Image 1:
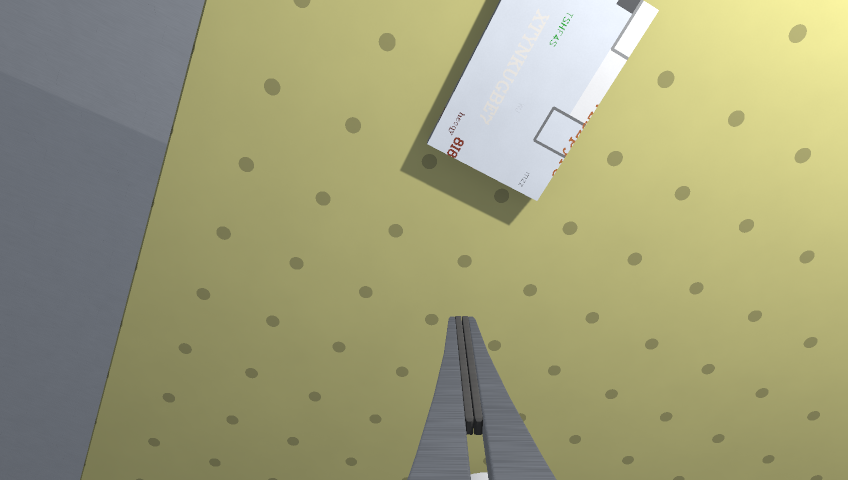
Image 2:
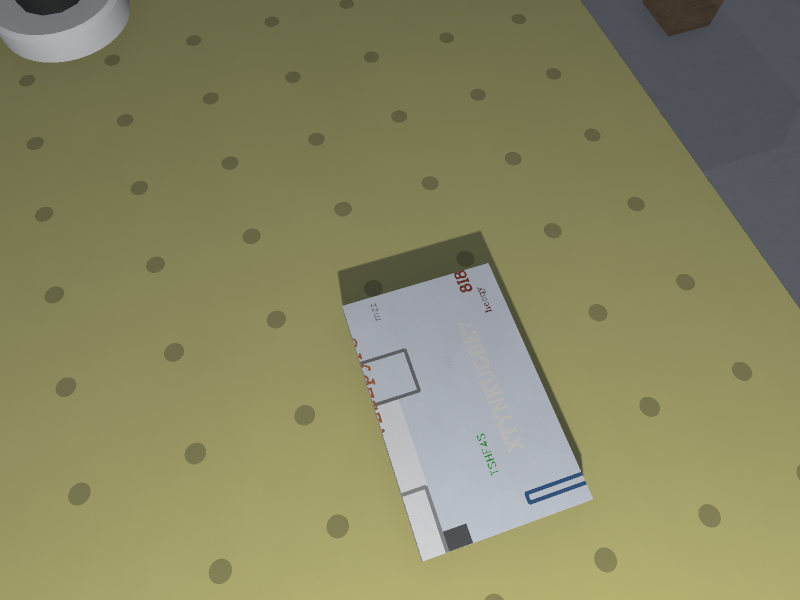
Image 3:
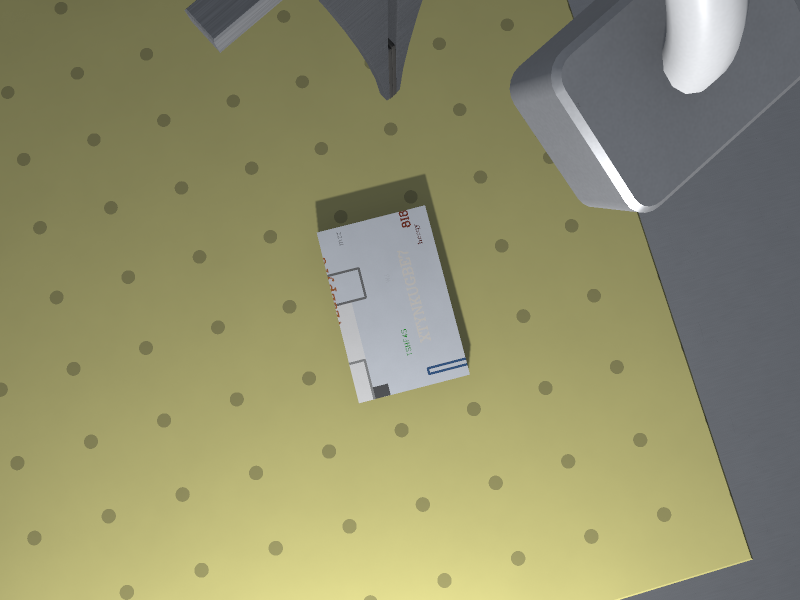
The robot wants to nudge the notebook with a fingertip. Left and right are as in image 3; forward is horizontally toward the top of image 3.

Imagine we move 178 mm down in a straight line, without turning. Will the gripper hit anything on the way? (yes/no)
no
